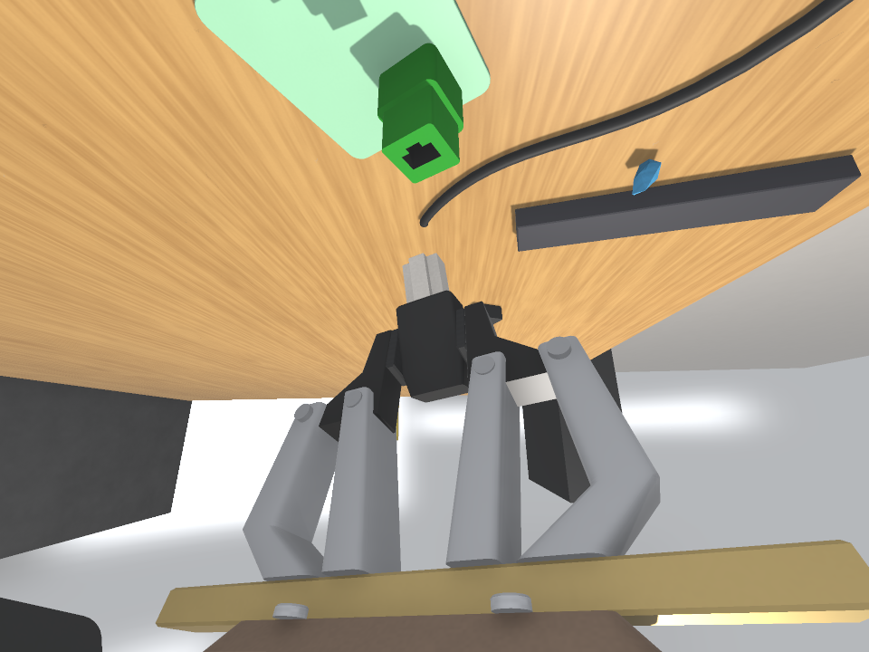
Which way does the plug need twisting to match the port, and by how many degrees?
Counterclockwise, 9°
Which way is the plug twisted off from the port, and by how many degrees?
Clockwise, 9°
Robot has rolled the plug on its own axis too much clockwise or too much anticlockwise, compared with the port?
clockwise
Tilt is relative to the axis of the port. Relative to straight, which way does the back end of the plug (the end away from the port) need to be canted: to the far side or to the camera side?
Far side
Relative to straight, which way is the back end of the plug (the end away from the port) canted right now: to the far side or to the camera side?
Camera side
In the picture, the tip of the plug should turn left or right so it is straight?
right
